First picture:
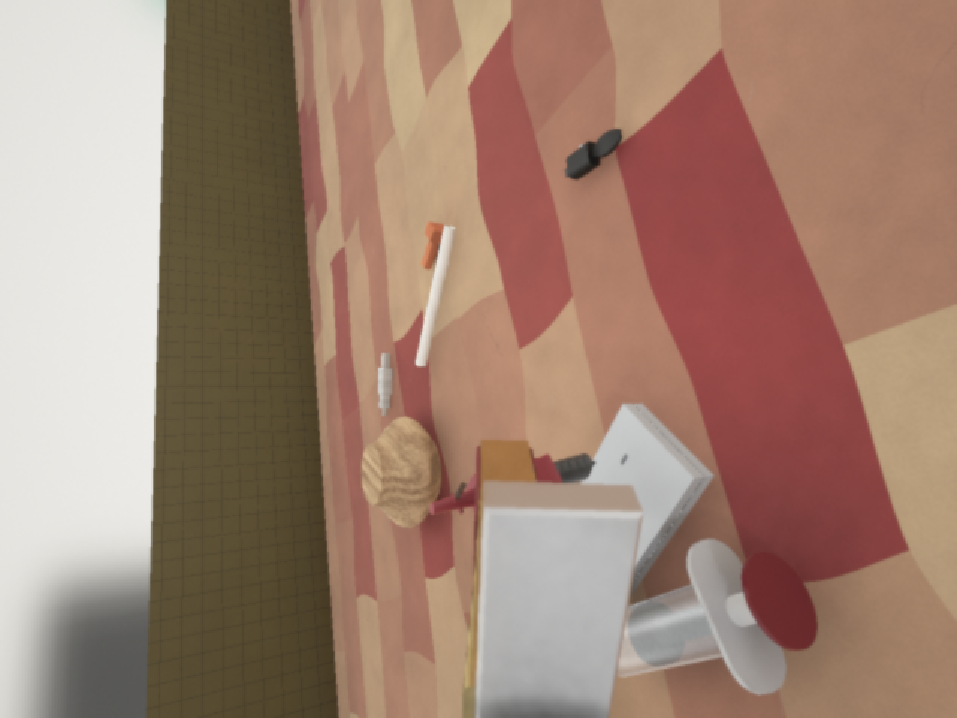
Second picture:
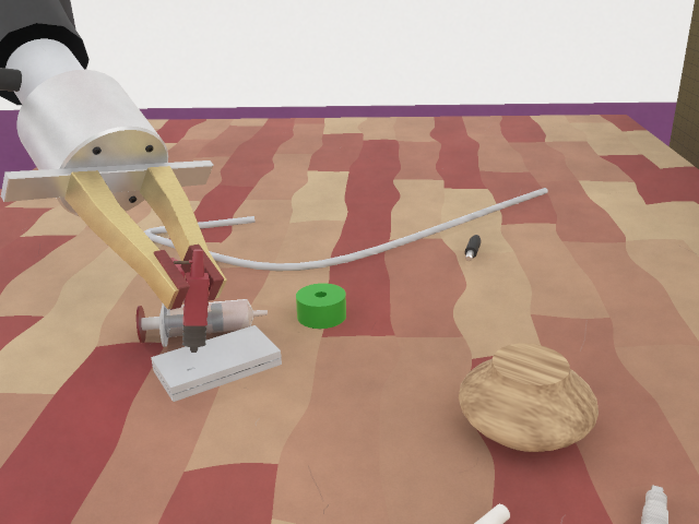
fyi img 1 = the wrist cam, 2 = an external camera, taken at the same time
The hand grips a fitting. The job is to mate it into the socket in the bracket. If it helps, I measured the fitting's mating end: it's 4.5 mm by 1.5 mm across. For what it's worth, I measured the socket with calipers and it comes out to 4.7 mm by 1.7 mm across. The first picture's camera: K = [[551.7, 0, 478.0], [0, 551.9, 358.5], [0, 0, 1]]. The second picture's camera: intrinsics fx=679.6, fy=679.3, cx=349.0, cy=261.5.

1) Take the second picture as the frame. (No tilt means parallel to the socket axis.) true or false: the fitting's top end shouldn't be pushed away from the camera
true
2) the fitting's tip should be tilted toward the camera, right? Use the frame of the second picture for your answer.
no
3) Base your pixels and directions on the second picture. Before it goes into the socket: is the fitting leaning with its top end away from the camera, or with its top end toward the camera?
away
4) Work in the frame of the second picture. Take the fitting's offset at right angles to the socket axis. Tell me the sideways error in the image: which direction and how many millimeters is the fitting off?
Right, 3.1 mm
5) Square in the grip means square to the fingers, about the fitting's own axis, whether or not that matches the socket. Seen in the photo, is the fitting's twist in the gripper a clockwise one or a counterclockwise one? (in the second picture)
It's a clockwise twist.
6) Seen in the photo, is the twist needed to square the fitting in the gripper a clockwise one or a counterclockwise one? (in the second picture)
It's a counterclockwise twist.
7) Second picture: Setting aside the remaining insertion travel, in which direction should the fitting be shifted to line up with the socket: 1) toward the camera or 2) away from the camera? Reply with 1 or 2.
2
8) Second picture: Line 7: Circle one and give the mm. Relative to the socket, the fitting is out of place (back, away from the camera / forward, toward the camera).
Forward, toward the camera, 1.0 mm
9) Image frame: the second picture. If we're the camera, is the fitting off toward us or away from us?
toward us
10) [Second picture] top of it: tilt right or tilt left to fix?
left
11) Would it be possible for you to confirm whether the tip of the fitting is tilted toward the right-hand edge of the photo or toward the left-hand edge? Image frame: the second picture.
It is tilted toward the left-hand edge.
